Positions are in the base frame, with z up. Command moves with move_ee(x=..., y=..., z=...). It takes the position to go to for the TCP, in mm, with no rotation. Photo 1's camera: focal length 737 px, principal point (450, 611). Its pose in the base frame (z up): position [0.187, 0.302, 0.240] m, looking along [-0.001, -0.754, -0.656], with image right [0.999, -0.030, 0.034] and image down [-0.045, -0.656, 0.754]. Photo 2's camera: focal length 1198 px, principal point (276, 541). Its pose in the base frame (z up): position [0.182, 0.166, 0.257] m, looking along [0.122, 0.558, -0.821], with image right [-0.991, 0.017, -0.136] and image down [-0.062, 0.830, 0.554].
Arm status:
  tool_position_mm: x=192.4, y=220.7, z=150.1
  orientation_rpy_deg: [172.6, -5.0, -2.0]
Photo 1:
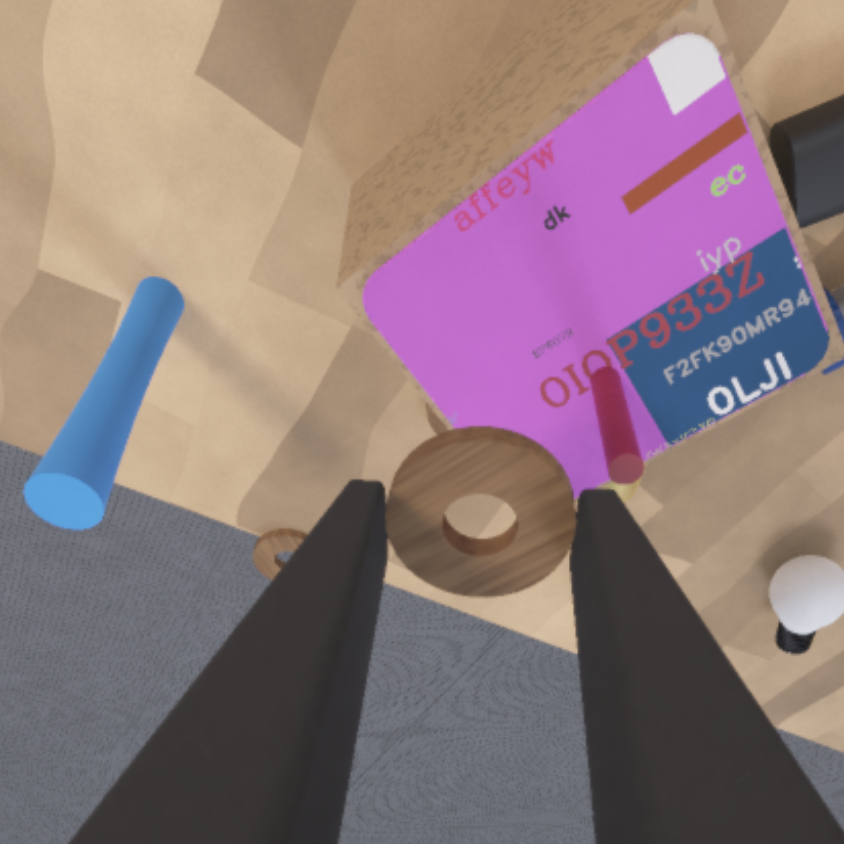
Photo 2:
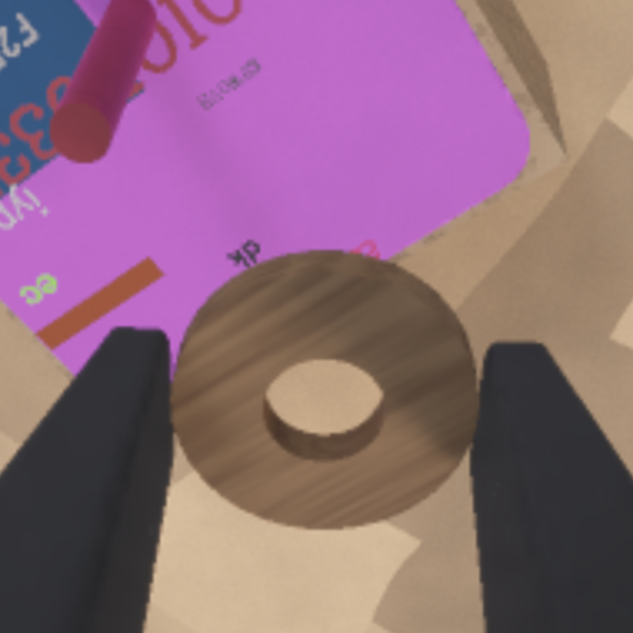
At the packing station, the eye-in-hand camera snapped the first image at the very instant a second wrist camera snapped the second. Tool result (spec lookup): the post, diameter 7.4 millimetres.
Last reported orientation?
[172.6, -5.0, -2.0]
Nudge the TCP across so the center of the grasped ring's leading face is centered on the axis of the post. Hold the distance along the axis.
move_ee(x=221.8, y=208.0, z=154.1)
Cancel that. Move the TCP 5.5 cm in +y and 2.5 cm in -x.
move_ee(x=167.4, y=275.7, z=150.1)
